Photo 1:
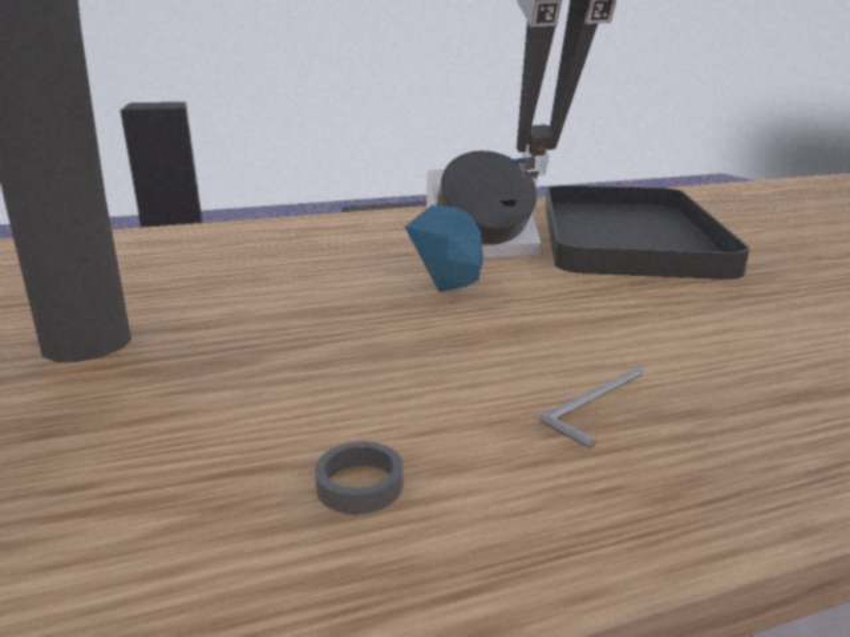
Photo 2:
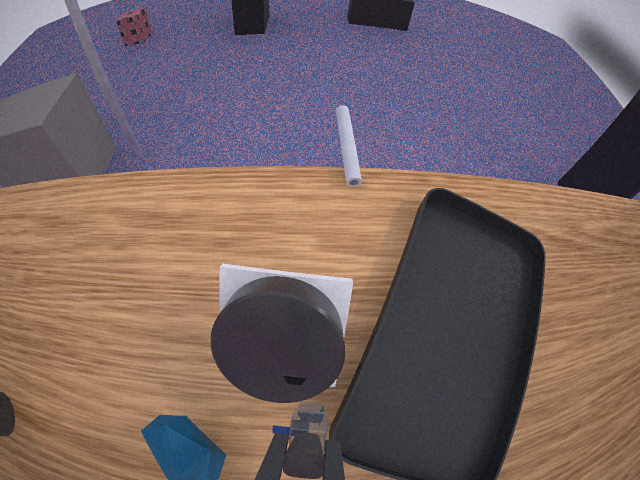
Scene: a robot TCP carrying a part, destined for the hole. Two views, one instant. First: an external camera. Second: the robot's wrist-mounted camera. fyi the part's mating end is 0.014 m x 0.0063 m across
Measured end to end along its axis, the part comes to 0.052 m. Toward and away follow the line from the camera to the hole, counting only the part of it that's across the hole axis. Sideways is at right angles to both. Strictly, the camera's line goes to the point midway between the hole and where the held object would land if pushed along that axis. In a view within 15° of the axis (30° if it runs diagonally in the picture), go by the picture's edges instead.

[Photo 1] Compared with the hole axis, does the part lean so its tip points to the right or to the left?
Right
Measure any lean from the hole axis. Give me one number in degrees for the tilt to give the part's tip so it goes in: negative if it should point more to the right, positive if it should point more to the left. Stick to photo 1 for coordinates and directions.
+9°
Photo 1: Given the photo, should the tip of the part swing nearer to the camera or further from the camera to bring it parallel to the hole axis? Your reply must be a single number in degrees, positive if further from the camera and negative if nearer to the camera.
8
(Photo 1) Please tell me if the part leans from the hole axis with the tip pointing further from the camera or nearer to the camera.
Nearer
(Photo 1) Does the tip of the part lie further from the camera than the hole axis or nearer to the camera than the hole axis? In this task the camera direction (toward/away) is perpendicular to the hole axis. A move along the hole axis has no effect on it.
Further
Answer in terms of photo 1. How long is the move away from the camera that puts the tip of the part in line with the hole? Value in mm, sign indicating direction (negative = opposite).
-5.3
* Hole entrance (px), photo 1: (509, 203)
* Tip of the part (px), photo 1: (529, 186)
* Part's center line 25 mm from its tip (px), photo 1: (534, 160)
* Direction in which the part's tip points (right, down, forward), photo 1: [-0.03, 0.63, 0.78]
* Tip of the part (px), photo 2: (311, 406)
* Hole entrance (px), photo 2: (294, 380)
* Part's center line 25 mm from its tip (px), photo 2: (308, 431)
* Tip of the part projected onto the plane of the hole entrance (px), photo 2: (312, 383)
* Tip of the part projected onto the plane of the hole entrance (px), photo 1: (522, 203)
